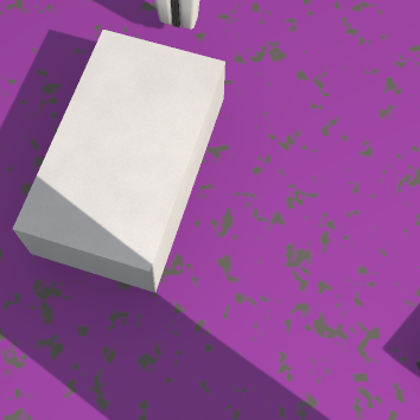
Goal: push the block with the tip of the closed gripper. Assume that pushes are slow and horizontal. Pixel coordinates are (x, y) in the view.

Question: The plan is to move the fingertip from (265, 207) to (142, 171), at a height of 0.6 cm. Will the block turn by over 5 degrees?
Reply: No
